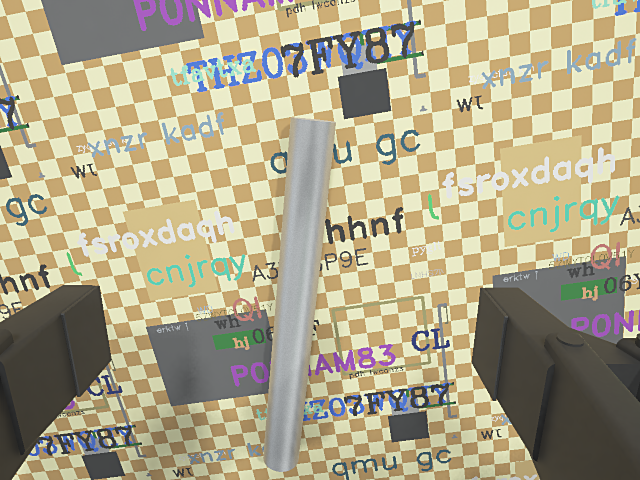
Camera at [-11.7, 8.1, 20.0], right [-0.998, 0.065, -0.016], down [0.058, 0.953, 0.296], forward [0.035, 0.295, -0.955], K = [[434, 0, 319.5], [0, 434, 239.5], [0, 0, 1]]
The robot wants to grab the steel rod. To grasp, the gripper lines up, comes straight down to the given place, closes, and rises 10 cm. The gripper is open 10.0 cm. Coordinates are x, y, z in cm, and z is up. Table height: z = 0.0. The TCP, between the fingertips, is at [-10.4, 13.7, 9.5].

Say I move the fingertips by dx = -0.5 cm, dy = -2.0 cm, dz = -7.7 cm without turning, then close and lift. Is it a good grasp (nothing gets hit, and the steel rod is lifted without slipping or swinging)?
No

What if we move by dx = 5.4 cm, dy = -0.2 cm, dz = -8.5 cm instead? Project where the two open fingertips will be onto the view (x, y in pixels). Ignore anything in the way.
[79, 236] and [295, 237]

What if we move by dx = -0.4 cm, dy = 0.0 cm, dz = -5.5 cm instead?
[185, 255] and [441, 256]

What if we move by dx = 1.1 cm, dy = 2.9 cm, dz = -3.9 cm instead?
[142, 344] and [407, 346]

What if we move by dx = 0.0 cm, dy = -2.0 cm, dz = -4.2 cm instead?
[152, 214] and [438, 215]

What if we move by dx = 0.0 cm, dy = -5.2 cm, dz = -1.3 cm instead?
[88, 126] and [467, 125]

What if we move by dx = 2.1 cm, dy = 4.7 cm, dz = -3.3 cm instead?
[121, 396] and [386, 398]
